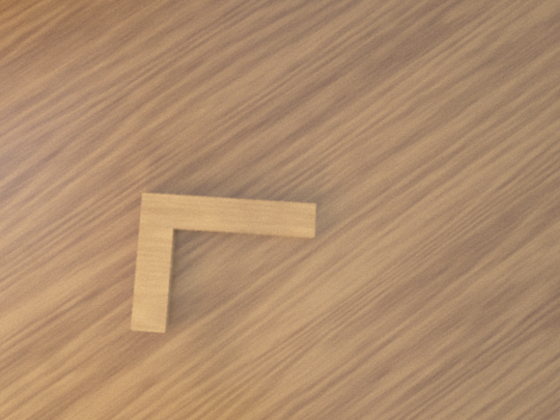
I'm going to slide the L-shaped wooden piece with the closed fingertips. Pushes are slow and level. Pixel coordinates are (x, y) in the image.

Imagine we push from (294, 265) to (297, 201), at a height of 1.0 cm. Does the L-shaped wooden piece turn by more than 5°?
Yes
